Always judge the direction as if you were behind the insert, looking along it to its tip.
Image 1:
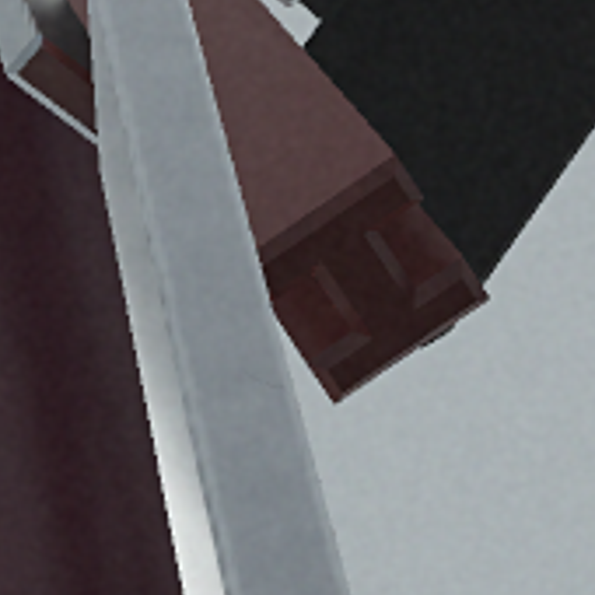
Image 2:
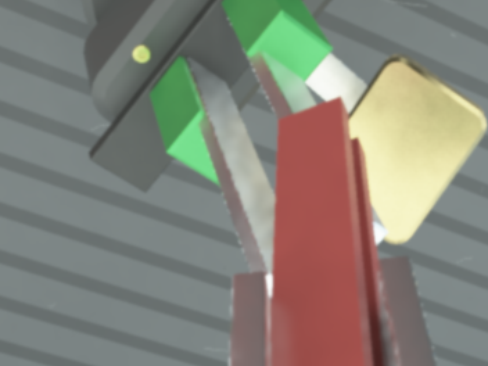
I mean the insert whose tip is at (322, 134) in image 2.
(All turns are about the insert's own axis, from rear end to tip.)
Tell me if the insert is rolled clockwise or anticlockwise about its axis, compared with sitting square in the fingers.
Anticlockwise
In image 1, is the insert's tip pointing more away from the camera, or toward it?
Toward
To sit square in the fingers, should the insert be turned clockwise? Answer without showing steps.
Yes
